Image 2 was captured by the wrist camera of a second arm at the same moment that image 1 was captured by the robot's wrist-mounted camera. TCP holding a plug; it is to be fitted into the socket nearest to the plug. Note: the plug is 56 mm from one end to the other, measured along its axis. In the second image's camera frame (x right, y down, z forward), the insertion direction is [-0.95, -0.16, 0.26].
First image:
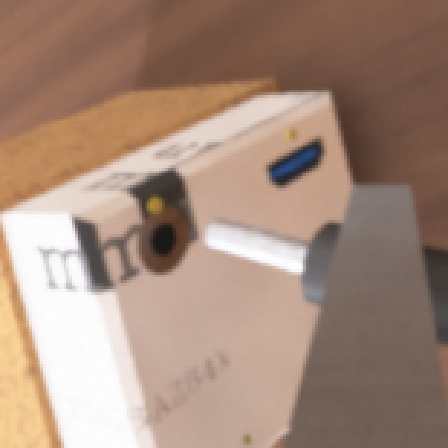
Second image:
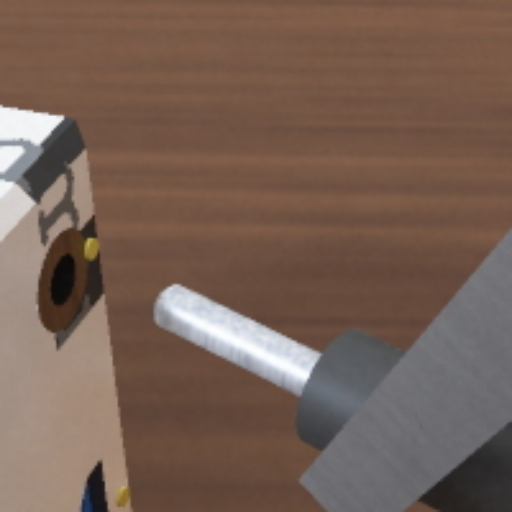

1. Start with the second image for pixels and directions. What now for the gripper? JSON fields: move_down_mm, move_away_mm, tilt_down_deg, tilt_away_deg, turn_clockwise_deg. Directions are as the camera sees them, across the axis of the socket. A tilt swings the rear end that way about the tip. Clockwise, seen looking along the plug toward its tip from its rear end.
{"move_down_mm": -0.3, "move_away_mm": -1.6, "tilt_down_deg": -13, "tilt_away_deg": 8, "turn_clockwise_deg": 0}
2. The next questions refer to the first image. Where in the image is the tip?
[212, 230]
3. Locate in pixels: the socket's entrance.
[163, 239]
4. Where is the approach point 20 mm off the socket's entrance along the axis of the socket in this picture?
[265, 245]
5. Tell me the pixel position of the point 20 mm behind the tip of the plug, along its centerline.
[337, 266]
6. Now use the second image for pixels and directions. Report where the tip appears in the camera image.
[164, 302]
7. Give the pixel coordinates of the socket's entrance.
[62, 280]
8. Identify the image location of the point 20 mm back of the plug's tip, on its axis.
[352, 396]
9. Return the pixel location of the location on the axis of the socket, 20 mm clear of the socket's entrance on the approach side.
[274, 320]
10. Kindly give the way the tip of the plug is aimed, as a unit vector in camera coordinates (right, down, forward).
[-0.84, -0.37, 0.40]
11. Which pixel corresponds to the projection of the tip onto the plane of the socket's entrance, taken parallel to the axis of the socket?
[69, 284]
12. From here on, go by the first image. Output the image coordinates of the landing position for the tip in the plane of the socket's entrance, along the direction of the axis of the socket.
[168, 229]
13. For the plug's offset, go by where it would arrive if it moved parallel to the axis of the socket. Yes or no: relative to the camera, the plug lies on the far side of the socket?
Yes
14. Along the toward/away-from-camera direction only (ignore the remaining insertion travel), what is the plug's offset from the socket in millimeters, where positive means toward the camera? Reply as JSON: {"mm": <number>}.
{"mm": -1}
